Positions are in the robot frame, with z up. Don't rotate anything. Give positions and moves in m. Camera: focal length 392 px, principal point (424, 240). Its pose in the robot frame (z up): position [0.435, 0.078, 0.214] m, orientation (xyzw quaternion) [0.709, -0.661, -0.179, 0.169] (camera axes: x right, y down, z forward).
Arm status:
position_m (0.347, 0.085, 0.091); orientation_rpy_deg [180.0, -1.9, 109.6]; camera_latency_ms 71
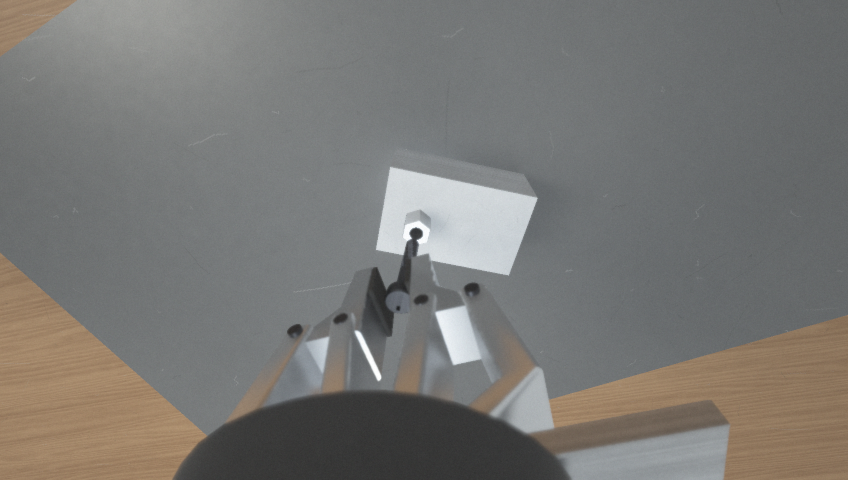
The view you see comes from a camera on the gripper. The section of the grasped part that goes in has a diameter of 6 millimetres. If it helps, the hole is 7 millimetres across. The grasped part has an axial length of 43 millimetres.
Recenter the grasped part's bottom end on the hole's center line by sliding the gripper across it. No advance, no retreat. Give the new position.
(0.348, 0.084, 0.091)
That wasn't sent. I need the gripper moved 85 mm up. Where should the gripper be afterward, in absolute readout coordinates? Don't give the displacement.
(0.347, 0.085, 0.176)
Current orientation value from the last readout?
[180.0, -1.9, 109.6]
